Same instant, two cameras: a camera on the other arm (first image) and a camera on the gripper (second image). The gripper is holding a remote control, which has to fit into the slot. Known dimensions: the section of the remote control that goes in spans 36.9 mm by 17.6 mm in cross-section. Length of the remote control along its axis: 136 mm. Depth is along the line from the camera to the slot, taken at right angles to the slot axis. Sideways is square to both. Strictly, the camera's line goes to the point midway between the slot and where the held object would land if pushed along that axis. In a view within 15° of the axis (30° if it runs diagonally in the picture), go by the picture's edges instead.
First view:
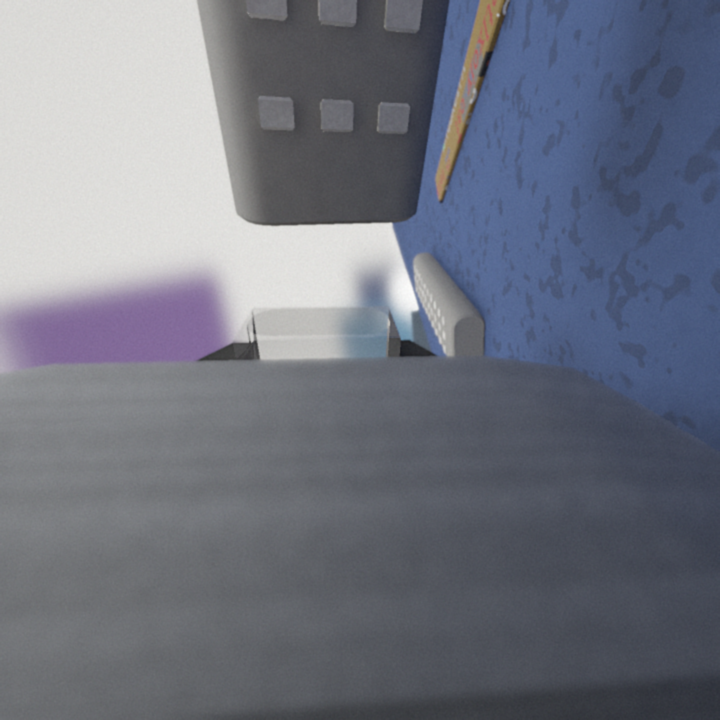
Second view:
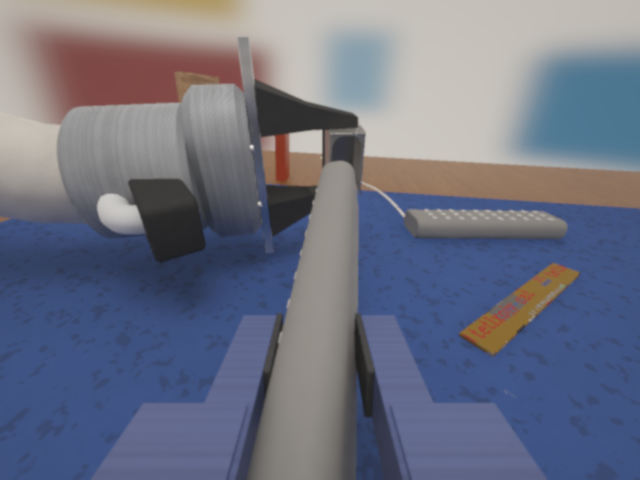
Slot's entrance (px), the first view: (319, 320)
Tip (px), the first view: (328, 212)
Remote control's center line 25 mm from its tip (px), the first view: (327, 48)
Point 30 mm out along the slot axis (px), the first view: (313, 196)
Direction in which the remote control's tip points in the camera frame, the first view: [-0.05, 0.76, 0.65]
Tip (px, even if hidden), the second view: (340, 192)
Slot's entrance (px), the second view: (346, 166)
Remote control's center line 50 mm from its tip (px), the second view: (334, 249)
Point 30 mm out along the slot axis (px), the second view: (354, 188)
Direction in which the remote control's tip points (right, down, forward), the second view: [0.11, -0.61, 0.78]
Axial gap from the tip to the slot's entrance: 28 mm
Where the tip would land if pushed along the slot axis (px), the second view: (334, 172)
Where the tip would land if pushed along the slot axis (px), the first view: (332, 331)

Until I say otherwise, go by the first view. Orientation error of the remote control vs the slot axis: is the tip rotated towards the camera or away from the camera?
Away

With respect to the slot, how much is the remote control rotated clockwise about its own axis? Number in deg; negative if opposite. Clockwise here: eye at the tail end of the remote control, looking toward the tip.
-10

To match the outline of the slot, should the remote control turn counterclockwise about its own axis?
No

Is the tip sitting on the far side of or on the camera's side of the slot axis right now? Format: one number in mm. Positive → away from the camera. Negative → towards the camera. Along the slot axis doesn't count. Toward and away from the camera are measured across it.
-7

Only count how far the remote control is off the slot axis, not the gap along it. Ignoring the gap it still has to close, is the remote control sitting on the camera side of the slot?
Yes

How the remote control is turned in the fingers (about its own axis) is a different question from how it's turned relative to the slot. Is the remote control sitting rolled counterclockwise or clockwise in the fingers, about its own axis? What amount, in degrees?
Counterclockwise, 10°

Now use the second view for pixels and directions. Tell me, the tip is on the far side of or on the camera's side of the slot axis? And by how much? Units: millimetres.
Far side, 1 mm

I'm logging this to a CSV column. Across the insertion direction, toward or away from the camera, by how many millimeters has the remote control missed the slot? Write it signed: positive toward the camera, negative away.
-1
